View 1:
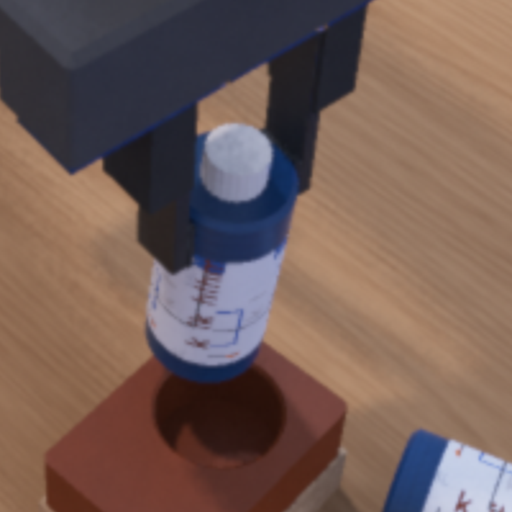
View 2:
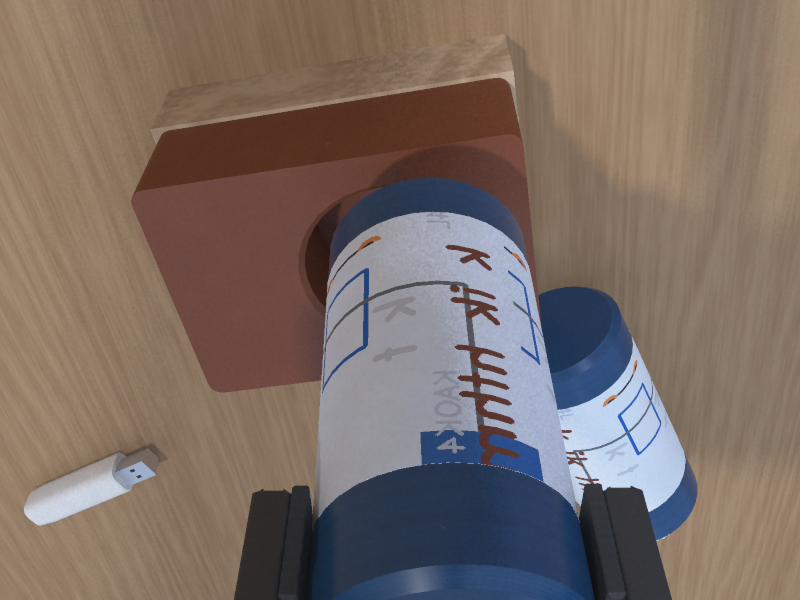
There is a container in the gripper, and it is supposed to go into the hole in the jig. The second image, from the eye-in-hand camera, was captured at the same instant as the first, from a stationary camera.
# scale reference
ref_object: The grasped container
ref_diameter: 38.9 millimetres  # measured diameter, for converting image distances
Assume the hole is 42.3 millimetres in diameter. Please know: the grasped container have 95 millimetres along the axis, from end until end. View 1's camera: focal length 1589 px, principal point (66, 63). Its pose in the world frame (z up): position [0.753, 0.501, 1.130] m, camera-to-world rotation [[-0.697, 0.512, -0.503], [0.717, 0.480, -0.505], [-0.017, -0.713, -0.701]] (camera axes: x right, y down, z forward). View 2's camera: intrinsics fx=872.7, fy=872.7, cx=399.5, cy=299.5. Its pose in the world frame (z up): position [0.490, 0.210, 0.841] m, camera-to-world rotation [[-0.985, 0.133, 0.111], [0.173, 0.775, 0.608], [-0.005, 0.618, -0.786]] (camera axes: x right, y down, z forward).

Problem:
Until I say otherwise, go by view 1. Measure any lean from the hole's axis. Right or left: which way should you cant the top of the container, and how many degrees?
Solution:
Left, 4 degrees

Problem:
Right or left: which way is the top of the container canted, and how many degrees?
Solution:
Right, 4 degrees

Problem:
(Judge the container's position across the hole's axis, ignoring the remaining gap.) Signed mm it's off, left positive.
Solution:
7 mm

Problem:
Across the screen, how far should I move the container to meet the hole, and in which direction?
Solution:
7 mm to the right

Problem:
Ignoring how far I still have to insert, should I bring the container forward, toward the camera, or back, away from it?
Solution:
I should bring it forward.

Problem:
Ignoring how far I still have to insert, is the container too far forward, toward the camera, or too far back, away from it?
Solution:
It's too far back.

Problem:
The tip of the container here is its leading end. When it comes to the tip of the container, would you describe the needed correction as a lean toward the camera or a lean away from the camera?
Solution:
Toward
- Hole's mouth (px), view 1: (218, 408)
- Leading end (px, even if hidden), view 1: (202, 334)
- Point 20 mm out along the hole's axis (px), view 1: (221, 373)
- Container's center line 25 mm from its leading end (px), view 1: (211, 290)
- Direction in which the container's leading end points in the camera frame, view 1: [-0.05, 0.68, 0.73]
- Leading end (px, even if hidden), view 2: (426, 252)
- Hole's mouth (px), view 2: (396, 269)
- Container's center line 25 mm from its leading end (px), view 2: (432, 340)
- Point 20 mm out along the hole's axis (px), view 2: (395, 325)
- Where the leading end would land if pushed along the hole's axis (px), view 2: (425, 206)
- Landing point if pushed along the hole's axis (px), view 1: (200, 365)
